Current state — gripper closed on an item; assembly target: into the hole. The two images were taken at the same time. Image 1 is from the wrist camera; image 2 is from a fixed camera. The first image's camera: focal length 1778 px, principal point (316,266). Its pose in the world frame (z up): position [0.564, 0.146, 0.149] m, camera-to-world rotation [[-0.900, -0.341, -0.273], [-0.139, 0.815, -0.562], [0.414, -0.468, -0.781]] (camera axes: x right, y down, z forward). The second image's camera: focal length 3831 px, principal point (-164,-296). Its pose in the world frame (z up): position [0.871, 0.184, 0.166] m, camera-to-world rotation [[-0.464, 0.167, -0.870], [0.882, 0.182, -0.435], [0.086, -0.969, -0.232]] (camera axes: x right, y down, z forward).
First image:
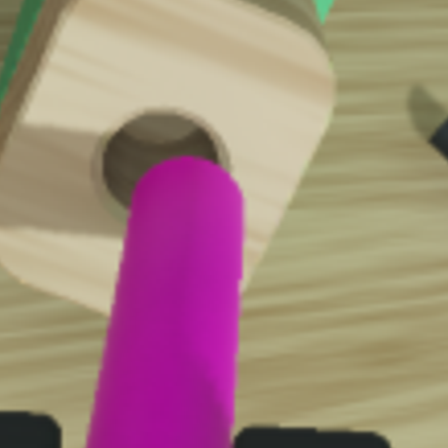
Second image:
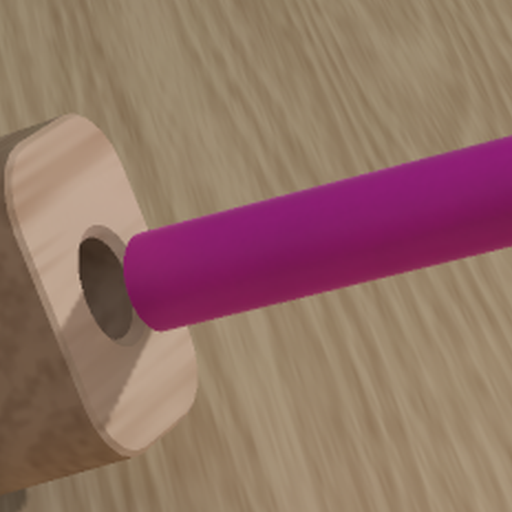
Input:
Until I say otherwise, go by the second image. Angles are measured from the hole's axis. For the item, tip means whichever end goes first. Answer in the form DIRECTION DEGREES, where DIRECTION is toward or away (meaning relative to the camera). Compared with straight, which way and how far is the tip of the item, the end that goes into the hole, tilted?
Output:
away 4
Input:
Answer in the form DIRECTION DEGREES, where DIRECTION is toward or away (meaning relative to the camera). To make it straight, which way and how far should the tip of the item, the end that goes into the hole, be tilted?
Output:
toward 4
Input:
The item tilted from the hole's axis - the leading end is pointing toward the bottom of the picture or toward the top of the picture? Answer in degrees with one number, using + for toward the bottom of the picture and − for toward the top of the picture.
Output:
-3
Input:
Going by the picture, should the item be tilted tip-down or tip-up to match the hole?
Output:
tip-down
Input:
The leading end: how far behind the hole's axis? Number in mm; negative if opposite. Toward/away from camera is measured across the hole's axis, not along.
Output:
3.3
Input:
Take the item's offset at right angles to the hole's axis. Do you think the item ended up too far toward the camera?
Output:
No
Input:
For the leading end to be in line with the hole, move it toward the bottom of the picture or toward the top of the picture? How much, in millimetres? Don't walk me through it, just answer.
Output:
0.8 mm up
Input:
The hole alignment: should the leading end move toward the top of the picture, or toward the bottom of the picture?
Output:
Up
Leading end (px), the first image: (188,209)
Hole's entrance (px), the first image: (161,170)
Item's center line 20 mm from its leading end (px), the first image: (174,320)
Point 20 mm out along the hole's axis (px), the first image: (164,276)
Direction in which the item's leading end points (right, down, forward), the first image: [-0.01, -0.46, 0.89]
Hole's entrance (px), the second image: (112,285)
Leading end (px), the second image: (152,282)
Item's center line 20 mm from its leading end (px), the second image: (322,238)
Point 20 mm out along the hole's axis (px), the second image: (285,231)
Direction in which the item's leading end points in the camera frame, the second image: [-0.78, 0.29, 0.56]
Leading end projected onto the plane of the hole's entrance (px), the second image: (130,288)
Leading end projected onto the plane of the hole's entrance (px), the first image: (187,196)
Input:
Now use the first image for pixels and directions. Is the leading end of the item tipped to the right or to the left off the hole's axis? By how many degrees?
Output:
5 degrees right
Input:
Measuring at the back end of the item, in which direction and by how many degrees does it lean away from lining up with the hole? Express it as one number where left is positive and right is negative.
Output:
+5°
